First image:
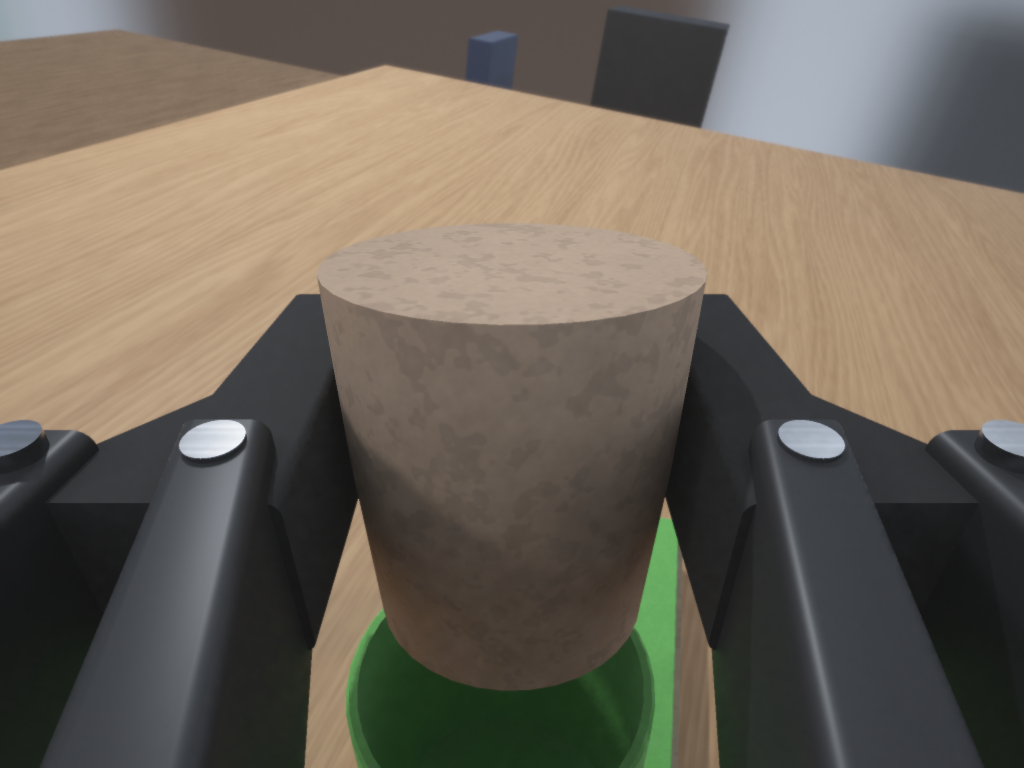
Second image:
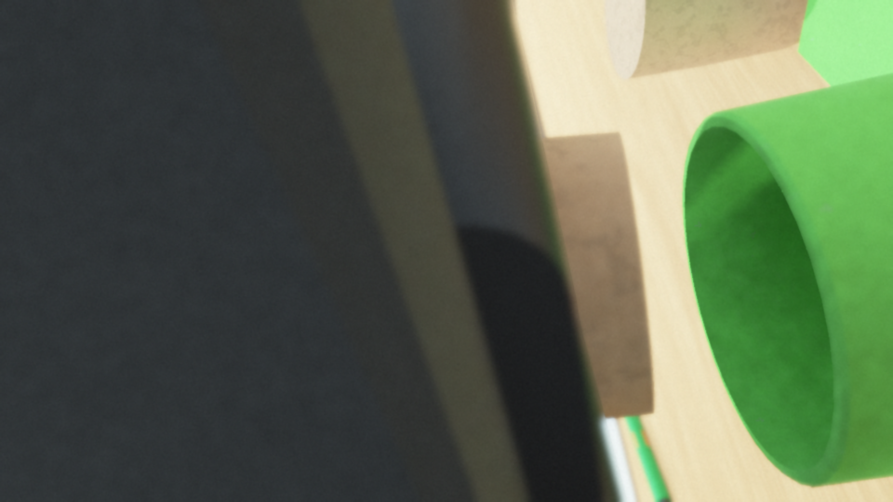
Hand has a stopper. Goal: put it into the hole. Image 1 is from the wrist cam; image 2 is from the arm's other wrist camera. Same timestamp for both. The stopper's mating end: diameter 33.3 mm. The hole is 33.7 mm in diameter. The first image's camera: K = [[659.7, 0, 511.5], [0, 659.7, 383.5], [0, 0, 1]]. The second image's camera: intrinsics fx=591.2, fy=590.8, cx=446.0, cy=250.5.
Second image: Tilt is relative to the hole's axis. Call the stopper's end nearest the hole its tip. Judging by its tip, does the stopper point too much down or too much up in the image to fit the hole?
down
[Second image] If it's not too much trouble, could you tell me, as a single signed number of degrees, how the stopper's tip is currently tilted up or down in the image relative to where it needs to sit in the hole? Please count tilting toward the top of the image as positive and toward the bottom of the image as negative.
-5°
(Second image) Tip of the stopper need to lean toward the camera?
No
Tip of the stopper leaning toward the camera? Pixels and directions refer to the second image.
Yes
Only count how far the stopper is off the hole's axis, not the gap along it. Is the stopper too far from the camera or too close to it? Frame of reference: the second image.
Too far from the camera, by 3 mm.
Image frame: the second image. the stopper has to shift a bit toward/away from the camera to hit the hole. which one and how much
toward, 3 mm
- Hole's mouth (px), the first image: [500, 670]
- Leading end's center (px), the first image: [511, 584]
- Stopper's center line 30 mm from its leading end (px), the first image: [512, 348]
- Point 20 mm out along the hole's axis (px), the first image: [499, 553]
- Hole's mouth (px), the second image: [740, 293]
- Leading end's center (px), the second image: [634, 270]
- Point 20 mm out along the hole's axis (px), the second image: [541, 329]
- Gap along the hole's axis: 9 mm
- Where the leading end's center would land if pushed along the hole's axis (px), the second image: [720, 254]
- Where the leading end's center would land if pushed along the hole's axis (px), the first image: [511, 632]
